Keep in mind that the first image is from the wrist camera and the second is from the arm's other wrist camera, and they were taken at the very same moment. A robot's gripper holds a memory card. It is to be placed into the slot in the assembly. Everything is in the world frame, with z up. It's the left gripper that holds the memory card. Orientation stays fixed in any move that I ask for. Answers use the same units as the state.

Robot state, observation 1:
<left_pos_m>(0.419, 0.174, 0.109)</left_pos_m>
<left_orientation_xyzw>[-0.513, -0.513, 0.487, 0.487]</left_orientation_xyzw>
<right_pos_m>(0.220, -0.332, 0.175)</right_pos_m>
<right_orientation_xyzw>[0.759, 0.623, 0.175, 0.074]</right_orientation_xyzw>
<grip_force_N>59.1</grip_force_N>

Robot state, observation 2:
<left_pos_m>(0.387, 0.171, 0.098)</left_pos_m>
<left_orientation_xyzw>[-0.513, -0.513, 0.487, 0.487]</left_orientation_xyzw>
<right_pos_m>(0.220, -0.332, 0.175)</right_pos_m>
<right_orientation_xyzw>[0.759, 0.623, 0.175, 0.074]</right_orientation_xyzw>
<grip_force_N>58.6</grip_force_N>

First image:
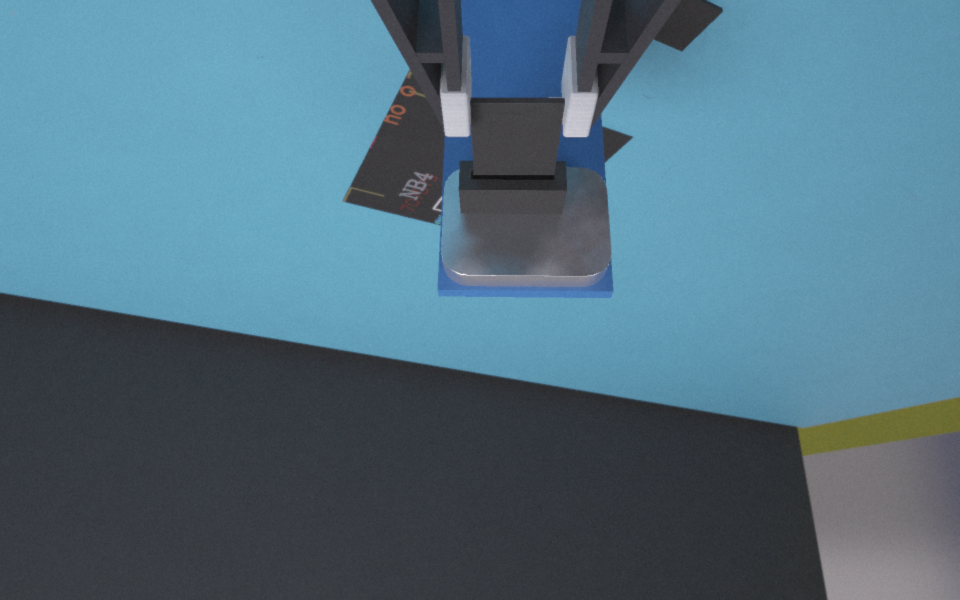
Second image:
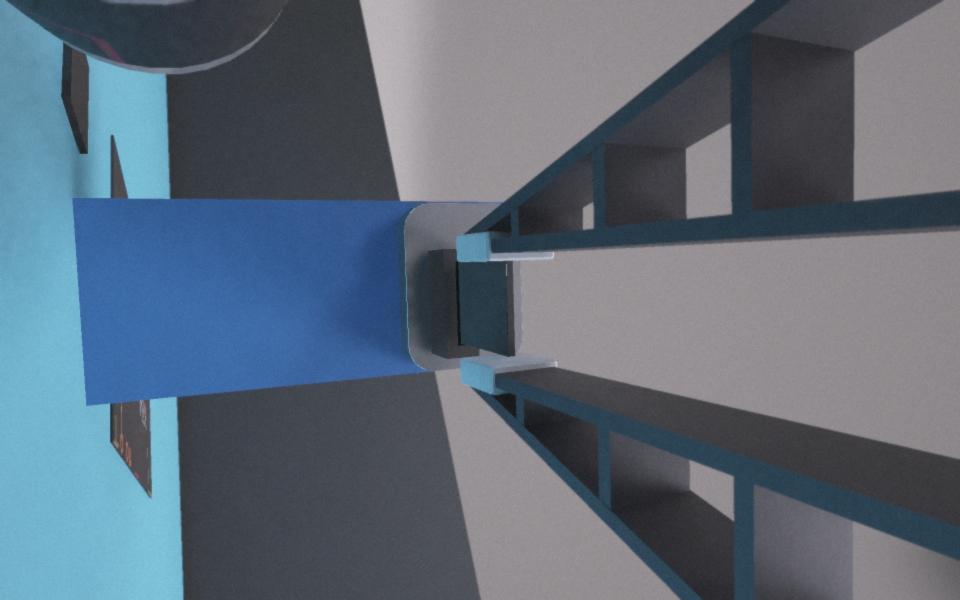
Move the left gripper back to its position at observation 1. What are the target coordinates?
(0.419, 0.174, 0.109)
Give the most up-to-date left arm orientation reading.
[-0.513, -0.513, 0.487, 0.487]
